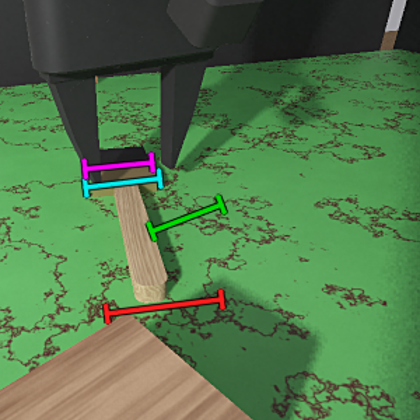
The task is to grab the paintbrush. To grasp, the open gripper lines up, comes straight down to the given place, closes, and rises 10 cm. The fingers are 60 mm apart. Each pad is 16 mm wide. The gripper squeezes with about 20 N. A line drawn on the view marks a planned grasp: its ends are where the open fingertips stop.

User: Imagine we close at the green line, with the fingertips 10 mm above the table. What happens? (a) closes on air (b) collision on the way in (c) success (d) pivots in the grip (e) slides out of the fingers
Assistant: b
